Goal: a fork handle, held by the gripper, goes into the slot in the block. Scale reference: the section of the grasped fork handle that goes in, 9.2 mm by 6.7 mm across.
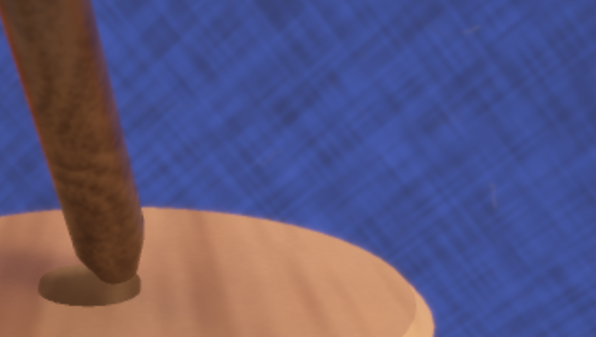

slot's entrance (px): [89, 284]
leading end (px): [117, 264]
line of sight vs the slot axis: 70.8°
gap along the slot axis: 2.3 mm
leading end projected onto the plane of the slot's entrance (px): [118, 286]
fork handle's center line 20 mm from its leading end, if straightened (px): [117, 49]
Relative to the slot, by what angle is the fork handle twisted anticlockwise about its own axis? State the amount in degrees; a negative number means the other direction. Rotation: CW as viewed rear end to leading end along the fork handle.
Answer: -1.9
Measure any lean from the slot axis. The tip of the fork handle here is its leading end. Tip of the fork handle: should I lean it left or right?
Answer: Left.
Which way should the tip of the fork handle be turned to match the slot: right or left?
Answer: Left
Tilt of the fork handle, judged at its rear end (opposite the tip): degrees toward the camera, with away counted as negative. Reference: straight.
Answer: 23.5°
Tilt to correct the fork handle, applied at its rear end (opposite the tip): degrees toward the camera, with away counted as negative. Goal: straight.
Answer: -23.5°
